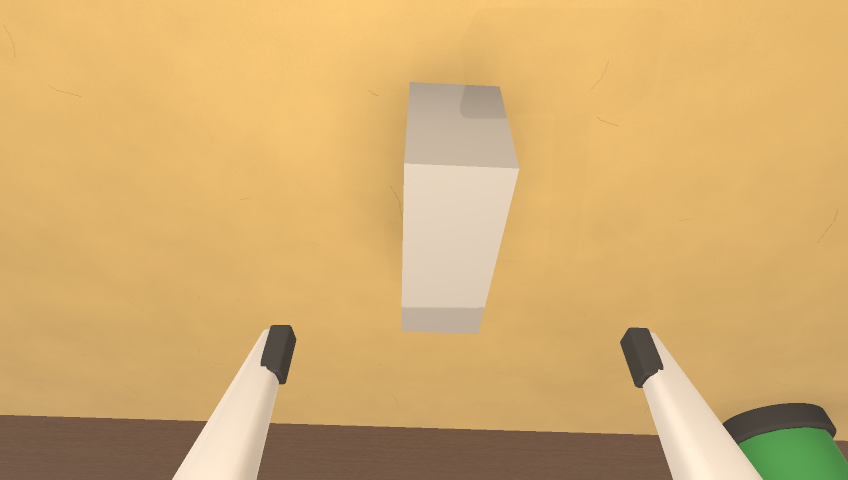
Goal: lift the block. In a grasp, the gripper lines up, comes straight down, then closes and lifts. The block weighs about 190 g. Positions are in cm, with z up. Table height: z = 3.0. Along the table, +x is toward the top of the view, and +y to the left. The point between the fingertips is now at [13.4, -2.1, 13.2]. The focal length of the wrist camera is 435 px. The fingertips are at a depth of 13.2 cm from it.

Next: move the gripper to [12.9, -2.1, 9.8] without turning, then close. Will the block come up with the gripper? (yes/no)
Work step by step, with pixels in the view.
Open fingertips: [316, 258] and [588, 260]
Their height above the table: 6.8 cm
Way in: clear.
Between the pads: nothing. They close 1.0 cm short of it.
Answer: no

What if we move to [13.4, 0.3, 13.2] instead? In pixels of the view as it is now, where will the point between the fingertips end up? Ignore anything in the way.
[378, 332]

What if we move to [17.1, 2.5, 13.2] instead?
[277, 248]

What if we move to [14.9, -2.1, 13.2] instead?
[461, 304]

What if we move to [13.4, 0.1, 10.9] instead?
[389, 275]

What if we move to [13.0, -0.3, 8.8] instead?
[404, 239]

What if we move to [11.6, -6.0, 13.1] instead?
[571, 362]

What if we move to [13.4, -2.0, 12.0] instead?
[452, 301]
